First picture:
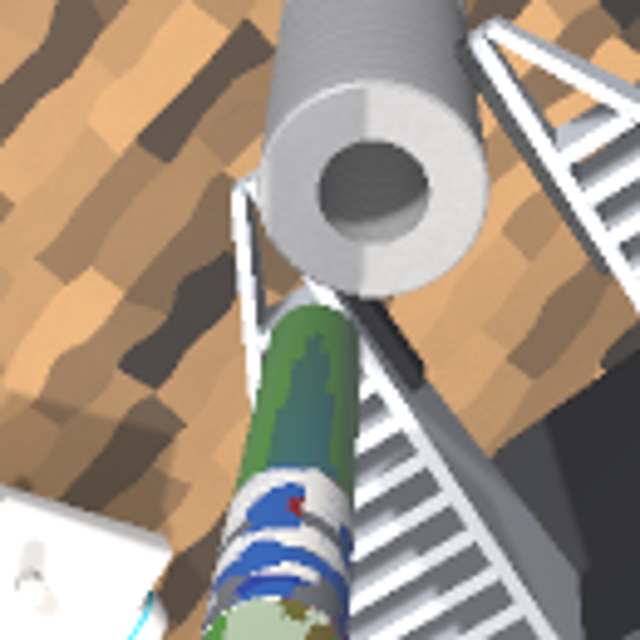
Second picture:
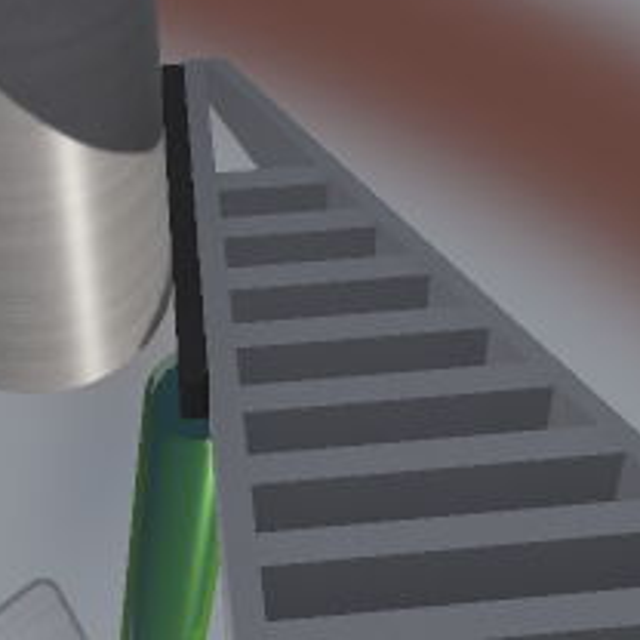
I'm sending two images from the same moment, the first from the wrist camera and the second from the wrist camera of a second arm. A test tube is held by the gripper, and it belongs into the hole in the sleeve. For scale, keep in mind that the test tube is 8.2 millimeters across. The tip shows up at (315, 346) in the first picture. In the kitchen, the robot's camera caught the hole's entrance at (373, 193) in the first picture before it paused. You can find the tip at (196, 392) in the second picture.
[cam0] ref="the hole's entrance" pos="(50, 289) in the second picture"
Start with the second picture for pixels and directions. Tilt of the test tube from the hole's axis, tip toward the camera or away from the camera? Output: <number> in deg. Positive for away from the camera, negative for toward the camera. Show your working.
Tip at (196, 392)
30 mm back along its center line: (171, 576)
If it were straight, that would be at (208, 632)
The difference has a component of 57.3 px away from the camera
At about 11.49 px/mm, that's 57.3 / 11.49 = 5.0 mm
Its tail end leans asin(5.0 / 30) = 10° that way, so its tip points toward the camera
Answer: -10
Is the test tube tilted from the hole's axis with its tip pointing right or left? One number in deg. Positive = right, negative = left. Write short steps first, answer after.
Tip at (196, 392)
30 mm back along its center line: (171, 576)
If it were straight, that would be at (208, 632)
The difference has a component of 31.0 px left
At about 11.24 px/mm, that's 31.0 / 11.24 = 2.8 mm
Its tail end leans asin(2.8 / 30) = 5° that way, so its tip points right
Answer: 5
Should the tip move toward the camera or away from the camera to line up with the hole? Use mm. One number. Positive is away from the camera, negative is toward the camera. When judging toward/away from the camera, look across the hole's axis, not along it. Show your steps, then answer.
The second picture: tip at (196, 392), hole at (50, 289)
The first picture: tip at (315, 346), hole at (373, 193)
Let g be the gap along the axis, d the offset away from the second picture's camera, and s the offset to the right in the second picture
s ≈ 11.0 mm
In the second picture it looks 9.2 mm out along the axis: 0.68 g - 0.73 d + 0.05 s = 9.2
In the first picture it looks -5.0 mm across the axis (right is positive): -0.51 d - 0.86 s = -5.0
Solving: g = 3.3 mm, d = -8.7 mm
Answer: 8.7
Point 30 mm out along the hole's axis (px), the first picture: (373, 343)
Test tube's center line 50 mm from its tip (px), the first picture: (287, 548)
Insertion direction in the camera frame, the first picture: [-0.05, -0.36, 0.93]
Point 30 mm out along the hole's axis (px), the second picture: (76, 529)
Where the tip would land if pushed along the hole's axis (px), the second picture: (195, 360)
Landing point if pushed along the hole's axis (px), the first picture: (316, 329)
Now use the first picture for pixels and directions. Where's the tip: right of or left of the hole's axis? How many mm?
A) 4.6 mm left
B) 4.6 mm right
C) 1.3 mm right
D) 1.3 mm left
A
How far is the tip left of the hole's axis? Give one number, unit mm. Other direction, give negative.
4.6
